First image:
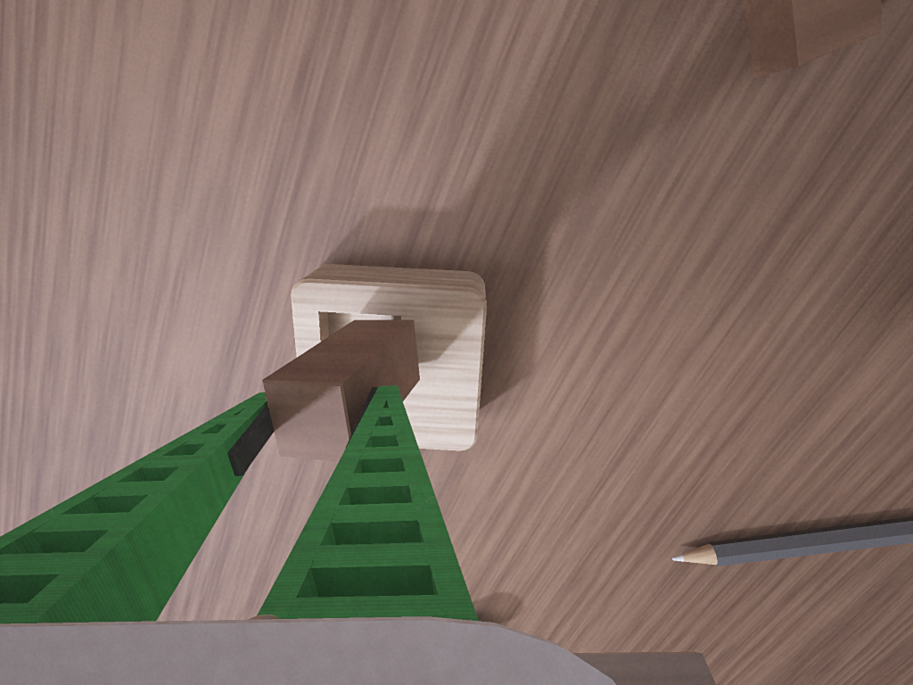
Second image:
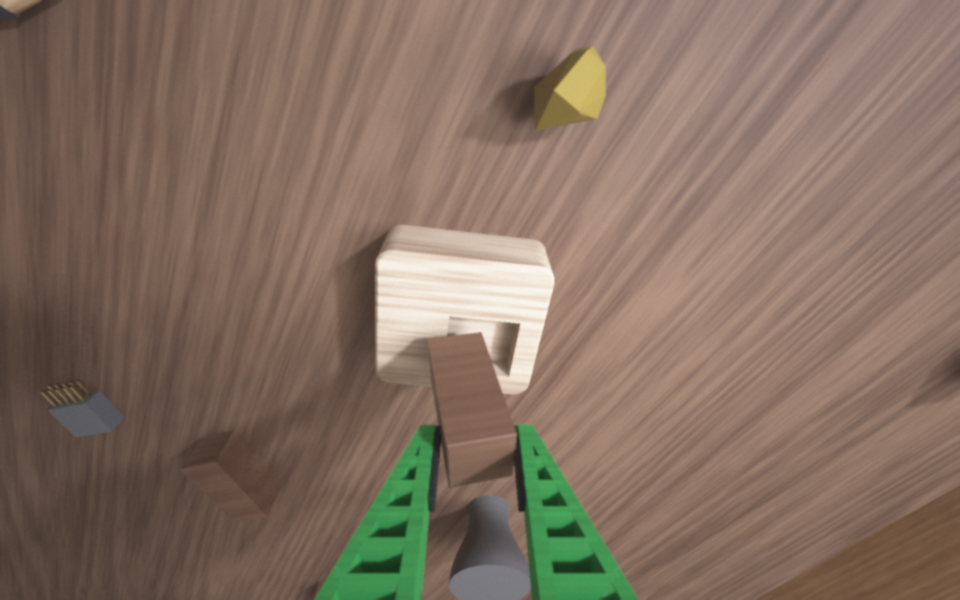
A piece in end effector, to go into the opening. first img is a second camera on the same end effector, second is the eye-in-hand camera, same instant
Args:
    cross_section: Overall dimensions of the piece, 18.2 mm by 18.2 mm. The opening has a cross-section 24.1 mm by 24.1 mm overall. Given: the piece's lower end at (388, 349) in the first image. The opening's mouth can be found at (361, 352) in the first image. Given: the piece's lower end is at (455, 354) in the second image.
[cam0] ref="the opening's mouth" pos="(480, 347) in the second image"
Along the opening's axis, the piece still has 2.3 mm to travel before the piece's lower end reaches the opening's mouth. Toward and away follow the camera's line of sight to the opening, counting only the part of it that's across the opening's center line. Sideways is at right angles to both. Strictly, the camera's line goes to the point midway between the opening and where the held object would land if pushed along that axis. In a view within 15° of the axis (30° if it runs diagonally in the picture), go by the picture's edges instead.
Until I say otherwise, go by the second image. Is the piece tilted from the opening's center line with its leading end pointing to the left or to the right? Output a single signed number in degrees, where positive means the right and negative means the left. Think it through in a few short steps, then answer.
Leading end at (455, 354)
30 mm back along its center line: (472, 423)
If it were straight, that would be at (450, 422)
The difference has a component of 21.5 px to the right
At about 3.48 px/mm, that's 21.5 / 3.48 = 6.2 mm
Its tail end leans asin(6.2 / 30) = 12° that way, so its leading end points to the left
Answer: -12
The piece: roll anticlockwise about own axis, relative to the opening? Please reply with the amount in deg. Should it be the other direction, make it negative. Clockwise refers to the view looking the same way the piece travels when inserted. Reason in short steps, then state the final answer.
Across its leading end, its midline runs from (430, 358) to (479, 351)
Matched to the opening, that would run from (430, 356) to (479, 353)
So it's rolled about 7° anticlockwise
Answer: 7
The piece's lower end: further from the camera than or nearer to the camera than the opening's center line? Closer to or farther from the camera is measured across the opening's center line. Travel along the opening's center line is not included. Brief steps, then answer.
The second image: leading end at (455, 354), opening at (480, 347)
The first image: leading end at (388, 349), opening at (361, 352)
Let g be the gap along the axis, d the offset away from the second image's camera, and s the offset to the right in the second image
s ≈ -8.7 mm
In the second image it looks 2.4 mm out along the axis: 0.62 g + 0.78 d + 0.04 s = 2.4
In the first image it looks -4.6 mm out along the axis: 0.45 g - 0.74 d + 0.51 s = -4.6
Solving: g = 2.4 mm, d = 1.7 mm
Answer: further
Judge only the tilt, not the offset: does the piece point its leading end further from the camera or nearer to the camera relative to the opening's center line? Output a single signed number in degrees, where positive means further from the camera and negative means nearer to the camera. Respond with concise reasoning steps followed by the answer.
If it were straight, the piece would be seen about 40° from end-on
It's seen about 42° from end-on
Its tail end leans 42 - 40 = 2° further from the camera, so its leading end points nearer to the camera
Answer: -2
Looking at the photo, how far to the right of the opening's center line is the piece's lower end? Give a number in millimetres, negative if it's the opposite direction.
-8.7
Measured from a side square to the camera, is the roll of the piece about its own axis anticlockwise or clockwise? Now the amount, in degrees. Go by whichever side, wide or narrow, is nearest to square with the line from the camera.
clockwise, 9°
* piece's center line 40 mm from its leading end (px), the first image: (316, 415)
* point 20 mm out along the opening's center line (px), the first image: (343, 382)
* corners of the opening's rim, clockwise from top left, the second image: (449, 315), (520, 323), (509, 376), (443, 370)
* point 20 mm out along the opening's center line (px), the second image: (480, 388)
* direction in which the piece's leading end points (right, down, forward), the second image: [-0.20, -0.55, 0.81]
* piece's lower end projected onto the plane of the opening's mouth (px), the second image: (455, 350)
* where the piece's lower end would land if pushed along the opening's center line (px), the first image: (389, 346)
